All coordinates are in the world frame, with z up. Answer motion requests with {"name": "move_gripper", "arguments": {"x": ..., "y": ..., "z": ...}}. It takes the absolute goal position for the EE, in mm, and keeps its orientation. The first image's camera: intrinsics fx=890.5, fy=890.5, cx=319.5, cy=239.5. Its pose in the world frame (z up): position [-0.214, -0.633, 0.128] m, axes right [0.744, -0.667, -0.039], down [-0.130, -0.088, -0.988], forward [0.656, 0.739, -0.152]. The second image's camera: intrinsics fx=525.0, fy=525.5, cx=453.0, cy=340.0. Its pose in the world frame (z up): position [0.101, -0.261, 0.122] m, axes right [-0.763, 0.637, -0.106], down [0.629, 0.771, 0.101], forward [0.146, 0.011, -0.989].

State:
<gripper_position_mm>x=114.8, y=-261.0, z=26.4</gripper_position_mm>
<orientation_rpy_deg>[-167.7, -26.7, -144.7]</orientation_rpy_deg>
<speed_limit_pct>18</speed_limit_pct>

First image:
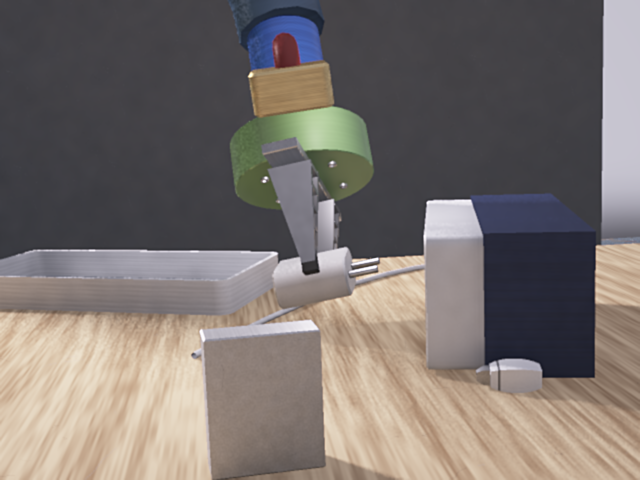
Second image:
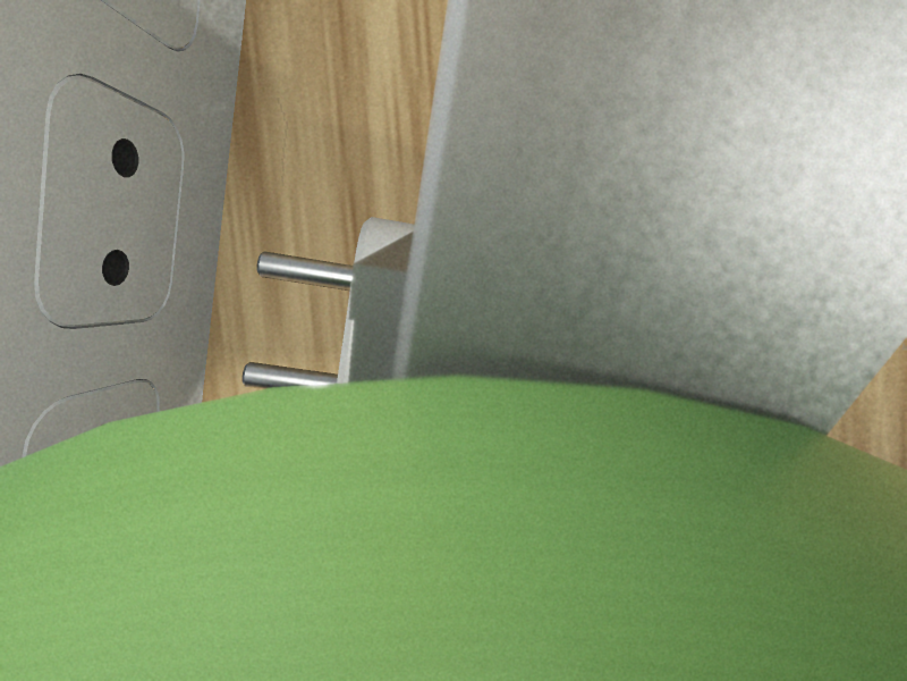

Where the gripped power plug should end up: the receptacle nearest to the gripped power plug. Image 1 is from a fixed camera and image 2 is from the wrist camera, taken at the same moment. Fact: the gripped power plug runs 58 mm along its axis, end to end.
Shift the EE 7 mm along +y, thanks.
{"name": "move_gripper", "arguments": {"x": 114.8, "y": -254.0, "z": 26.4}}
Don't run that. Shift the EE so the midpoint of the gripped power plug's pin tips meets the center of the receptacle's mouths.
{"name": "move_gripper", "arguments": {"x": 121.8, "y": -290.5, "z": 24.8}}
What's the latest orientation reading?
[-167.7, -26.7, -144.7]
